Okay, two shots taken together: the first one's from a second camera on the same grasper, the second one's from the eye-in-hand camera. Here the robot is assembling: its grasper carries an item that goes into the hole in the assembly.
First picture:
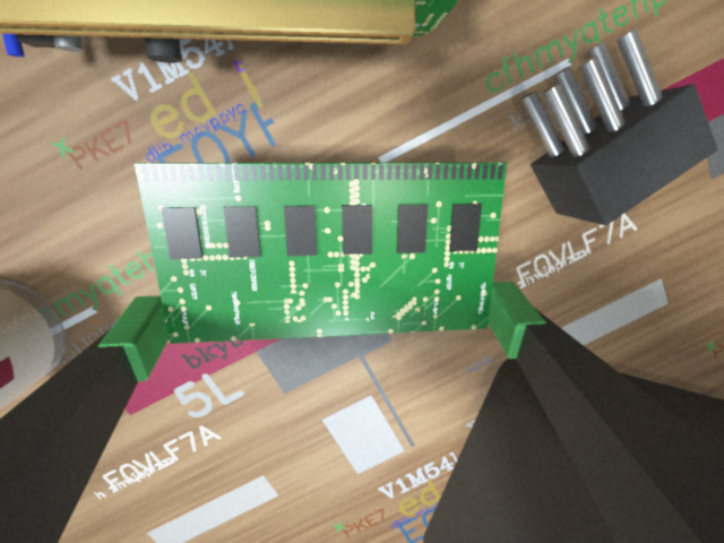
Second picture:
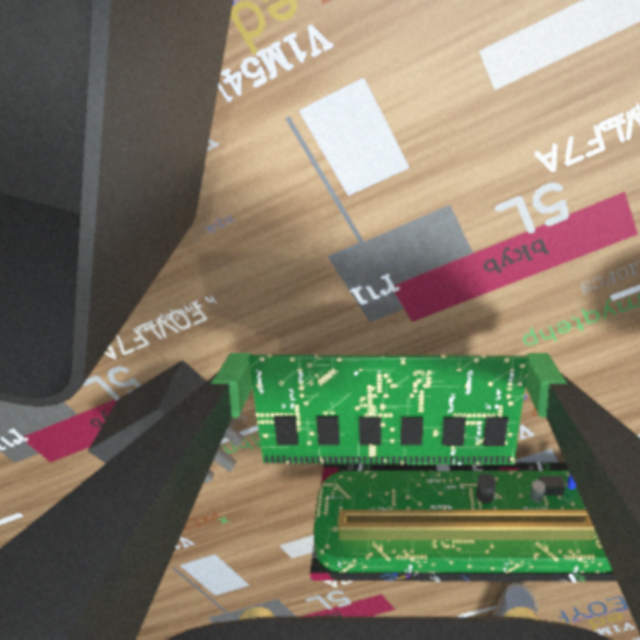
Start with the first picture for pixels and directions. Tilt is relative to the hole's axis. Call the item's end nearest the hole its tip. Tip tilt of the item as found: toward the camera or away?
As found, the tip is tilted 3° toward the camera.
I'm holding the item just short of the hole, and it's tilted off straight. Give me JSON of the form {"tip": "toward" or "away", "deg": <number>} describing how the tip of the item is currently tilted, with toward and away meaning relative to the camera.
{"tip": "toward", "deg": 3}
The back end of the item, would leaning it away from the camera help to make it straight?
No
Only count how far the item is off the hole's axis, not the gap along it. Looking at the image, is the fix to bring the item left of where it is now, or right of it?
The fix is to bring it left.
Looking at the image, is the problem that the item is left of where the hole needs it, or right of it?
It's right of it.
